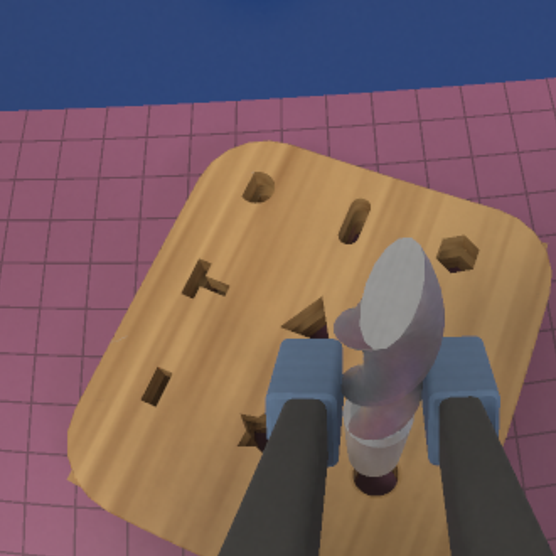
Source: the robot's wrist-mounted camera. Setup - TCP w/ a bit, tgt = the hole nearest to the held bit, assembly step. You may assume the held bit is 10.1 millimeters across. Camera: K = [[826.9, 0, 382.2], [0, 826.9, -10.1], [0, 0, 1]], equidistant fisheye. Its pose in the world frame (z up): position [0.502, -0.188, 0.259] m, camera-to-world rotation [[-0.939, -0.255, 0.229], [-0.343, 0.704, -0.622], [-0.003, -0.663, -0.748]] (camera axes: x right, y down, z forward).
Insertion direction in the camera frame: [0.00, 0.66, 0.75]
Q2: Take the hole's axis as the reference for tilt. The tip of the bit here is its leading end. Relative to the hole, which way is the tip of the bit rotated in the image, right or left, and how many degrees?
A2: Left, 1.6 degrees
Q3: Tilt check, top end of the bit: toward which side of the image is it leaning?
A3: Right
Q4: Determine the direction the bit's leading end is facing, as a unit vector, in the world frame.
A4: [0.04, -0.03, -1.00]
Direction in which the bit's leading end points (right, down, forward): [-0.02, 0.63, 0.77]
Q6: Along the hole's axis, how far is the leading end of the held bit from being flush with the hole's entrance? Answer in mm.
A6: Can't tell exactly when looking along the axis: roughly 14 to 34 mm. A look from the side would help.
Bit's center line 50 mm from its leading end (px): [379, 407]
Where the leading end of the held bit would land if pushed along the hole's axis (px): [375, 474]
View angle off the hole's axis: 8.0°
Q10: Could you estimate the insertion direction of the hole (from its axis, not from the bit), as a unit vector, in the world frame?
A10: [0.00, 0.00, -1.00]
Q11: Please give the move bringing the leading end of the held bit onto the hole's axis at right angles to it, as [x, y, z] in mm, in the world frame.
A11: [0.0, 0.0, 0.0]
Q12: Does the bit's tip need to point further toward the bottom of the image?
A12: Yes
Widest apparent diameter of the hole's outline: 46 px
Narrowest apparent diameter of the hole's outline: 43 px
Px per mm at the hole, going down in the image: 4.2
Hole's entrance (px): [375, 474]
